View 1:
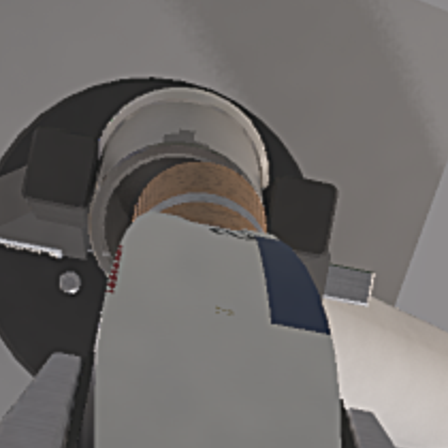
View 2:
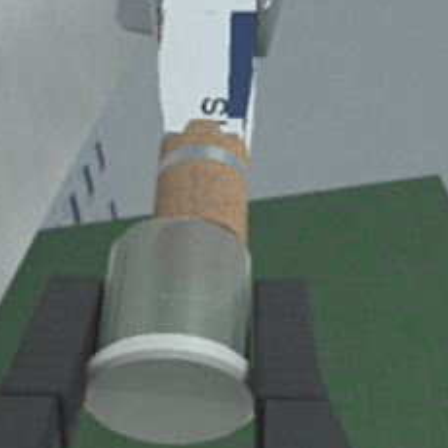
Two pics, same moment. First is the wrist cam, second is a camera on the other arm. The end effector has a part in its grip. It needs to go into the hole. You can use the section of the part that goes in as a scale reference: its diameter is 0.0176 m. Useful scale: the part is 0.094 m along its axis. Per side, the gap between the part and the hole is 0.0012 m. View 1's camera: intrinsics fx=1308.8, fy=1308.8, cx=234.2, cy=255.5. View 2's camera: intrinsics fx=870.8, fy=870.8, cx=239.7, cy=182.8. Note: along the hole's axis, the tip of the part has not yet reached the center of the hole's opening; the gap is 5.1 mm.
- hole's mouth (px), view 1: [176, 228]
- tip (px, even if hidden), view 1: [199, 223]
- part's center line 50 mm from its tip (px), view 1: [195, 386]
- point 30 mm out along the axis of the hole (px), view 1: [170, 311]
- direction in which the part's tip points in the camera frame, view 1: [-0.02, -0.34, 0.94]
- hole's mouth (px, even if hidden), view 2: [180, 261]
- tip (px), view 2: [197, 249]
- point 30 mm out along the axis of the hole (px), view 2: [190, 142]
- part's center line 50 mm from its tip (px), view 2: [208, 74]
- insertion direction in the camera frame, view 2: [-0.01, 0.72, -0.69]
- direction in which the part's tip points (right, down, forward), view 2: [-0.01, 0.72, -0.69]
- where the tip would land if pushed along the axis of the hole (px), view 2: [196, 272]
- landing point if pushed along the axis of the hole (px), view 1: [199, 211]
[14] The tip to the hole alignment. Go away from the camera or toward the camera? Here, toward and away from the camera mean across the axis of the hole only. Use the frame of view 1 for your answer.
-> away
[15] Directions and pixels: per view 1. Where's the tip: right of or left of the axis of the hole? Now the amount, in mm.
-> right, 3.1 mm
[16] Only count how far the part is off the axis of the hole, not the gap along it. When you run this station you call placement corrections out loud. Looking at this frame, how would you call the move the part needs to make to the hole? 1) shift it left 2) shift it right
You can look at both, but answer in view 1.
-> 1
